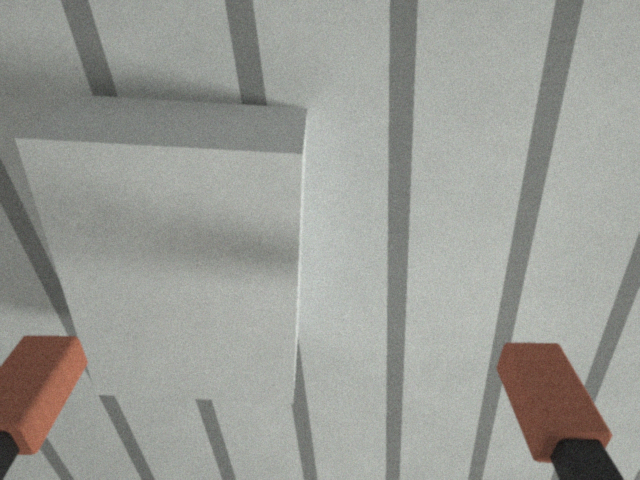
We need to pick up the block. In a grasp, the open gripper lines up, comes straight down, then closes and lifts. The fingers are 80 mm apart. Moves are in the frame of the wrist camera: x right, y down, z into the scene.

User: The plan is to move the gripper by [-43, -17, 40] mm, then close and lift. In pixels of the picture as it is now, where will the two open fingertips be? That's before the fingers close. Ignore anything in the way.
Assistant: [3, 254] and [289, 258]

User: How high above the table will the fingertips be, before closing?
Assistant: 8 mm

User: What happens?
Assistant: A finger hits the block on the way in.
